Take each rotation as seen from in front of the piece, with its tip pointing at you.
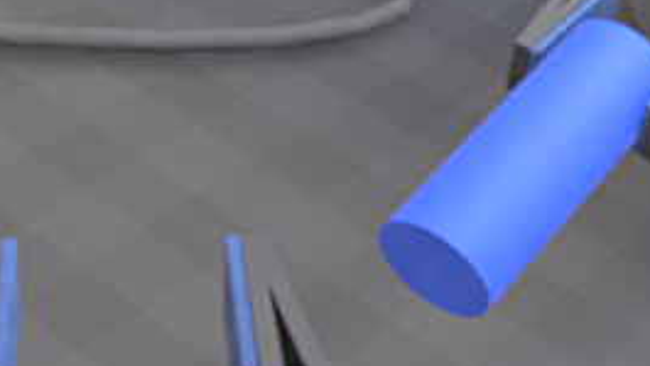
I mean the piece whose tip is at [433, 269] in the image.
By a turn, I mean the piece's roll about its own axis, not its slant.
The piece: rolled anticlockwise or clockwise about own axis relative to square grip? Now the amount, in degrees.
clockwise, 16.3 degrees

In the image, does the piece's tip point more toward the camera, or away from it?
toward
